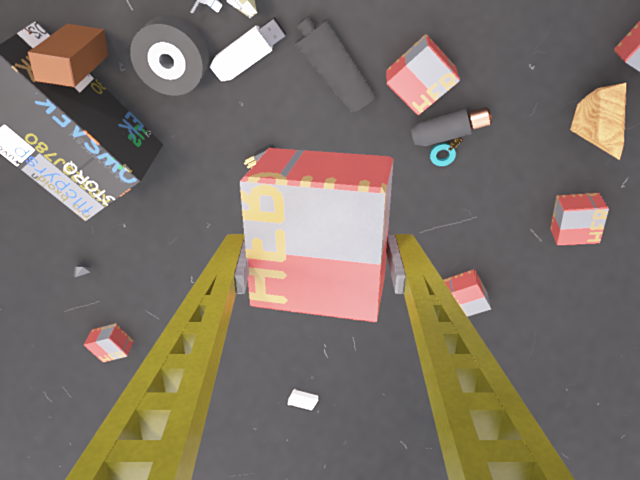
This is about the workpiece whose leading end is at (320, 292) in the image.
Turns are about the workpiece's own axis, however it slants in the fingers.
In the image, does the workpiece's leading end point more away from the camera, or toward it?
away
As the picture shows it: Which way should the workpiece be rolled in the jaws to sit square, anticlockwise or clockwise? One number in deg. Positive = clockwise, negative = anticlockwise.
-12
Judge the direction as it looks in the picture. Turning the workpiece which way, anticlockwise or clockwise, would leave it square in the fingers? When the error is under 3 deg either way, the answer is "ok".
anticlockwise
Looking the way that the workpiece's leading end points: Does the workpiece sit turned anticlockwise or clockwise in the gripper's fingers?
clockwise
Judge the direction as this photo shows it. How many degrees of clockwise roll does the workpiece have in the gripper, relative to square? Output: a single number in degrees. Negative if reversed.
12
